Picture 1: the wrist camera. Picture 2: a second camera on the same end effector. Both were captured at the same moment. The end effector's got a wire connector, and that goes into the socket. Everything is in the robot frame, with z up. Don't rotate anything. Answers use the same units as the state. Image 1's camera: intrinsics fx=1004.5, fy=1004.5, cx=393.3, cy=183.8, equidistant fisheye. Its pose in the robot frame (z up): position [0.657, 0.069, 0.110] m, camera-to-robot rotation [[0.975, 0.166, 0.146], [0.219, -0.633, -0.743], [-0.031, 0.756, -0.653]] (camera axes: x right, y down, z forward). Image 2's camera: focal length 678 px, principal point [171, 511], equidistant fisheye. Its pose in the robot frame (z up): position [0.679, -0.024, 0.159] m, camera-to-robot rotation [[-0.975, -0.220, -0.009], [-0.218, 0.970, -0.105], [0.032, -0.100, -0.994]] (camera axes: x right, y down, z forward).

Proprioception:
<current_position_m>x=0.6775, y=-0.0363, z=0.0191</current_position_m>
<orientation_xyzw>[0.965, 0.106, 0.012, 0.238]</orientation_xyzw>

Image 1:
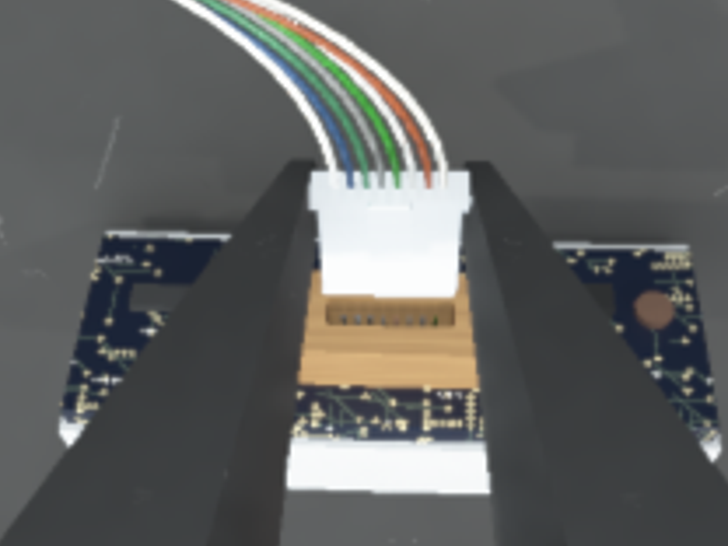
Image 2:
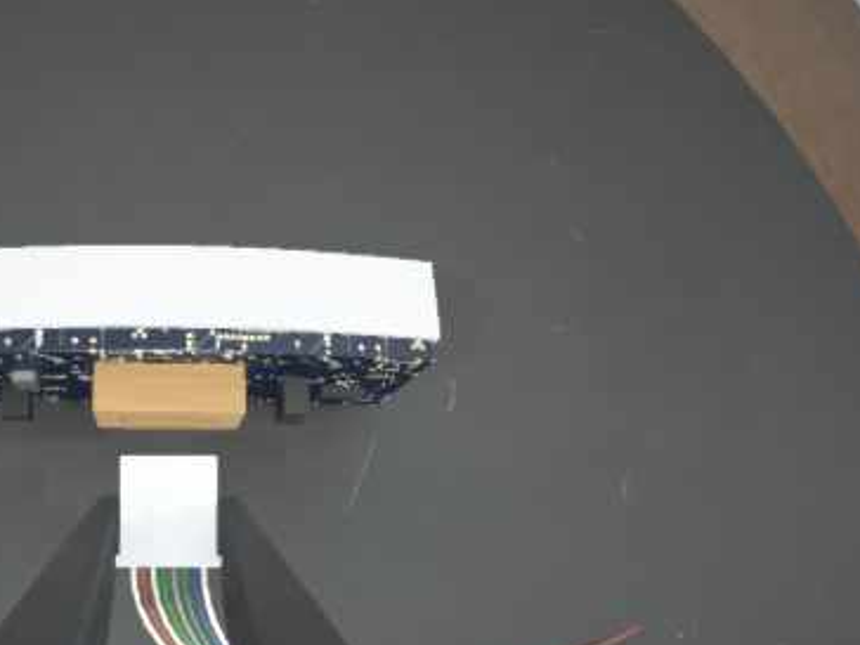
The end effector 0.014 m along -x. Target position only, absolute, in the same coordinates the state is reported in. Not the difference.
x=0.6635, y=-0.0363, z=0.0191
